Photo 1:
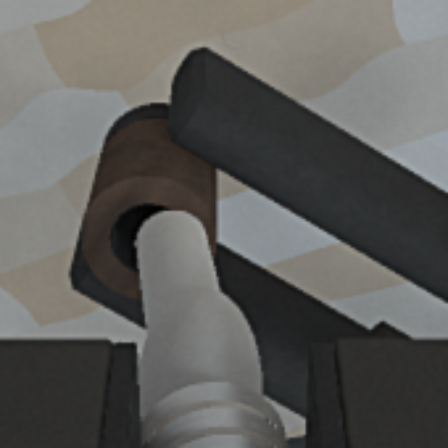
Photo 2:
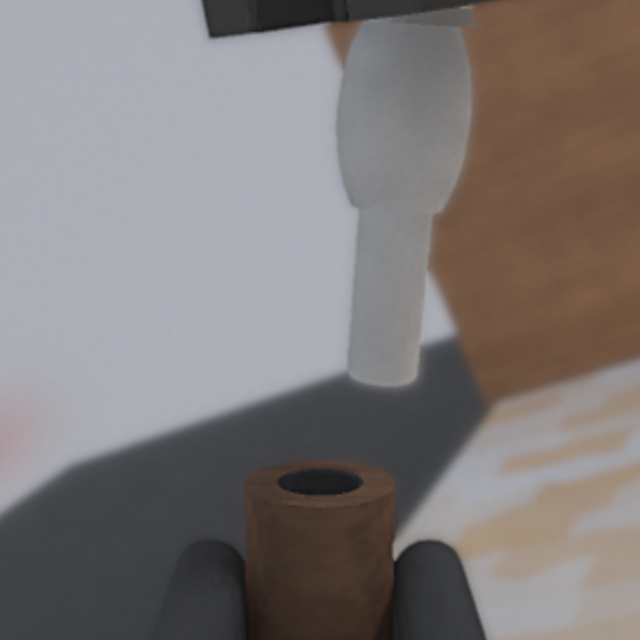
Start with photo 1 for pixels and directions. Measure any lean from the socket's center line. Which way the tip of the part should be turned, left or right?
It should be turned to the right.
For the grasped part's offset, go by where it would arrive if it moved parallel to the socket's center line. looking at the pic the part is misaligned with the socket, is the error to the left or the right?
to the right
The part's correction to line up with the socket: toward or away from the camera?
Away
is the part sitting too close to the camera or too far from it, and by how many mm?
too close to the camera, 5.4 mm
